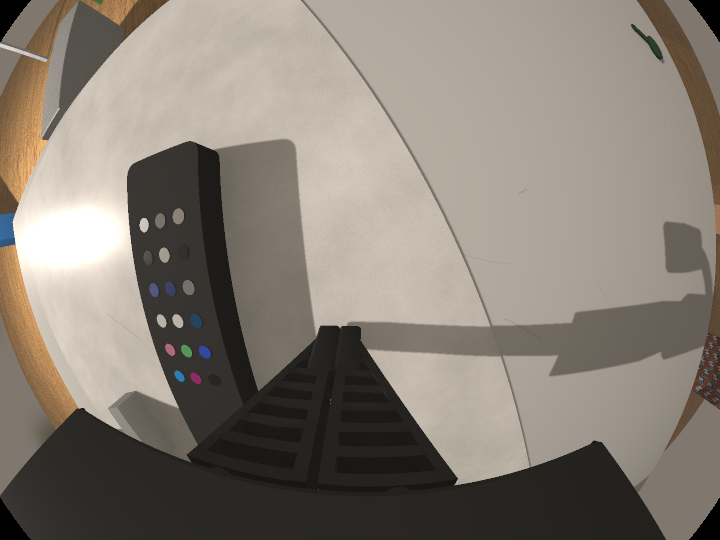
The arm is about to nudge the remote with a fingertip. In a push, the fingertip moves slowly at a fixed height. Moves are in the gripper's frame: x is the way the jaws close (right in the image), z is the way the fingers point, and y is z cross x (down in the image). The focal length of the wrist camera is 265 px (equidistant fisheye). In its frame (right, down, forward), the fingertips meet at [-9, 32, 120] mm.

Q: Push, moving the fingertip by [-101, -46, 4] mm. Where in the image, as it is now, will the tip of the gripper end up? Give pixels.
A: [156, 242]

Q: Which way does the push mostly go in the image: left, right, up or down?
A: left

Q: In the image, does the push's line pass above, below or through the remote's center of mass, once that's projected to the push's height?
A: Above it

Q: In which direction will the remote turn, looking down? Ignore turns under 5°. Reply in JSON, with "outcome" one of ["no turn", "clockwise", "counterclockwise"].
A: {"outcome": "counterclockwise"}

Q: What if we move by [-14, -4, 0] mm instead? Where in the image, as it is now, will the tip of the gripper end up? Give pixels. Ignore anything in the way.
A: [311, 330]

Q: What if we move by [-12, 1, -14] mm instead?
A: [309, 355]
